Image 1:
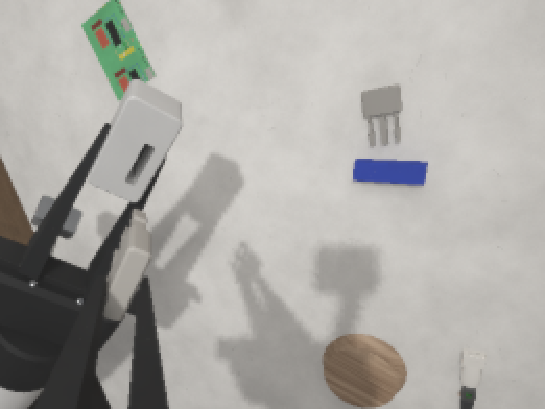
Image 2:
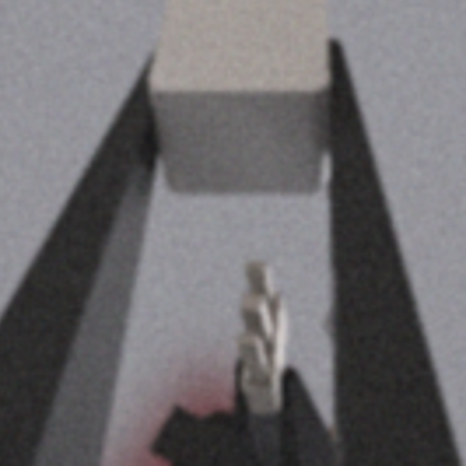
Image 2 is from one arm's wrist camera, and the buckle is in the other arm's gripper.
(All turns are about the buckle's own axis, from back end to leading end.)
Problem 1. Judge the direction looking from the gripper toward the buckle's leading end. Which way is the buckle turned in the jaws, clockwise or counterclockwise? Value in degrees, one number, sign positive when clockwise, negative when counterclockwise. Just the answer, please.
23
